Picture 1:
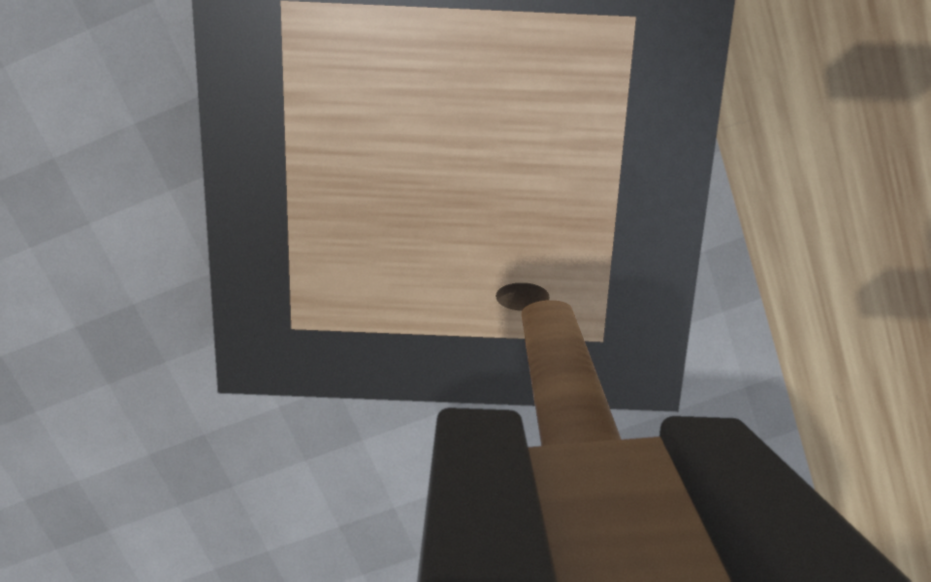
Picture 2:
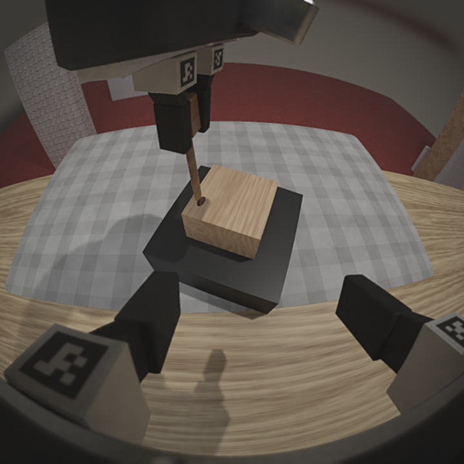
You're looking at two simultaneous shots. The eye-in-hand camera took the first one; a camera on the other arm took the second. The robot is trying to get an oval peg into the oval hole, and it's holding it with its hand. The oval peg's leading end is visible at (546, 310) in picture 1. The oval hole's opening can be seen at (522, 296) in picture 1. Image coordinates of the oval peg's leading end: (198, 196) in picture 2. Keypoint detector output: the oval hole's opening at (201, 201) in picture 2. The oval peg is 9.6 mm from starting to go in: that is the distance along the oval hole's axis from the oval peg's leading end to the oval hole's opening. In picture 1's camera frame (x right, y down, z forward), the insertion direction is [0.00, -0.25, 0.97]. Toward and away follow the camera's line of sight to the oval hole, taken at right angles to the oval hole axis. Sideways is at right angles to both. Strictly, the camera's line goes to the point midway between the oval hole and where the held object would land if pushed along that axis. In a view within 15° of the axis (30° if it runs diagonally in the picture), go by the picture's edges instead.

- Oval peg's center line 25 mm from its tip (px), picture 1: (561, 366)
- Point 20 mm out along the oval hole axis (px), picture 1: (531, 325)
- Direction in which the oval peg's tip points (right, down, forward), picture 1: [0.02, -0.33, 0.95]
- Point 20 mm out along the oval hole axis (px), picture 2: (199, 183)
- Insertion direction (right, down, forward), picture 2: [-0.04, 0.54, 0.84]
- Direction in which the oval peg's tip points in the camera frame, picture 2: [0.03, 0.58, 0.82]
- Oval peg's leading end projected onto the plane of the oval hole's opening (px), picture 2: (199, 204)
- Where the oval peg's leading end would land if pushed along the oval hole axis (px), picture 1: (541, 298)

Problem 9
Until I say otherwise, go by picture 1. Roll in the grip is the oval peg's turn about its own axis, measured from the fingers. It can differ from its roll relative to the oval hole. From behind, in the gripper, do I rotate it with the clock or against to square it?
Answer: with

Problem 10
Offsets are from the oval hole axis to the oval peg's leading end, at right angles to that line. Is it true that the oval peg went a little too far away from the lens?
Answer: Yes

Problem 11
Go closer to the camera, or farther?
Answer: Closer.

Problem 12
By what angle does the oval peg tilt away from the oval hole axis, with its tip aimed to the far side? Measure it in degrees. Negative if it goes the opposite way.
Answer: -4

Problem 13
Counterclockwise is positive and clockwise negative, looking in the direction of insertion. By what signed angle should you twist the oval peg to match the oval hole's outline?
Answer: -9°

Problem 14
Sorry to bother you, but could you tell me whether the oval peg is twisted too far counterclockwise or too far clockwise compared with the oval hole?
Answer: Counterclockwise

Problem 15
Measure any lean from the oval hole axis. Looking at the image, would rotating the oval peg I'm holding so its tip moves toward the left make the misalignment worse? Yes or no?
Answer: No

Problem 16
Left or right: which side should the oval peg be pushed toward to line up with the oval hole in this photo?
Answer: left

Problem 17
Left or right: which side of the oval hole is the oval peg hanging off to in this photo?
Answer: right

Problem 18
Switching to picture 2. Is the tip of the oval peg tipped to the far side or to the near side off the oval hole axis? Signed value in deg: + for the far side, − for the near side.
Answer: -3

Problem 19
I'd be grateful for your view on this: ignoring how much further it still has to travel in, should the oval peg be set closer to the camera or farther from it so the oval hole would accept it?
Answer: farther

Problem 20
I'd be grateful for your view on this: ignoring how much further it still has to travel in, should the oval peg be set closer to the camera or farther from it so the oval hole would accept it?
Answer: farther
